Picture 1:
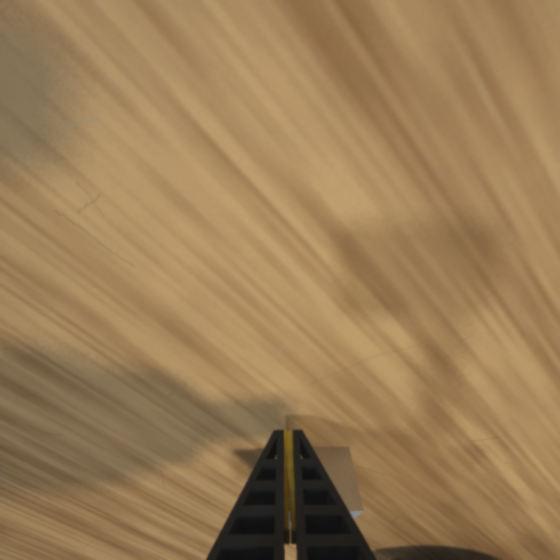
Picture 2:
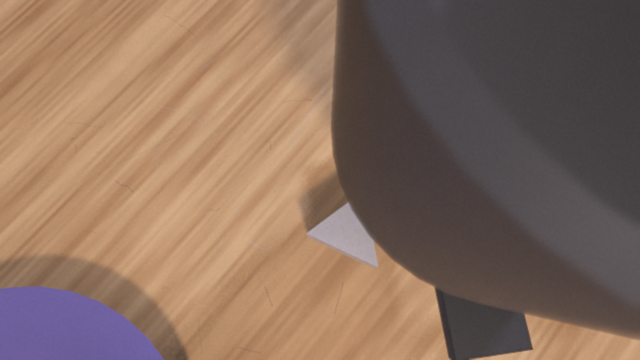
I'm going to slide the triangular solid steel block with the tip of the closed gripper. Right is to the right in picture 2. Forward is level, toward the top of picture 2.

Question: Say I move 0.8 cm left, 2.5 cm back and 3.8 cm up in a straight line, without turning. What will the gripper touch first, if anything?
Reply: Nothing
